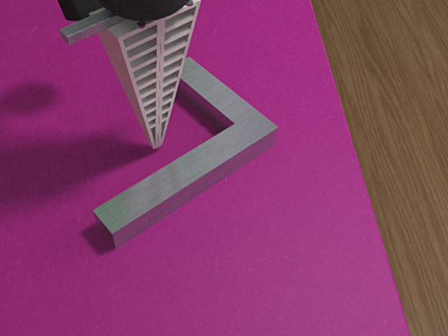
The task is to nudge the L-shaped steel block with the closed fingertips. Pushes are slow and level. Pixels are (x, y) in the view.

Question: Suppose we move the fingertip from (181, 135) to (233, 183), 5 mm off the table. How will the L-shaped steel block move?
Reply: It slides along with almost no turn.
